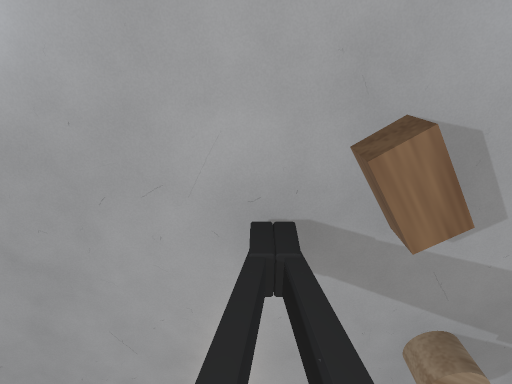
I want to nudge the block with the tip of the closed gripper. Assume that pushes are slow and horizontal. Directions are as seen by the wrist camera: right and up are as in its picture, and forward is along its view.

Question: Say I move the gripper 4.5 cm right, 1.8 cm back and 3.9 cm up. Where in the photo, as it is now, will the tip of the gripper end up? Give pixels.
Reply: (389, 150)

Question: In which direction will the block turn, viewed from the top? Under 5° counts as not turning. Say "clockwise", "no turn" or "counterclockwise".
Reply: clockwise

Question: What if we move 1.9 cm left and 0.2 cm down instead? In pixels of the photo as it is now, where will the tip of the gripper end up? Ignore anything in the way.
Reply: (230, 246)

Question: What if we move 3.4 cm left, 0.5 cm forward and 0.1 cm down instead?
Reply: (199, 242)

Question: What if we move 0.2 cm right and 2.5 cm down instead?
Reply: (277, 295)

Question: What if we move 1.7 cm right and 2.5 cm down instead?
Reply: (309, 296)
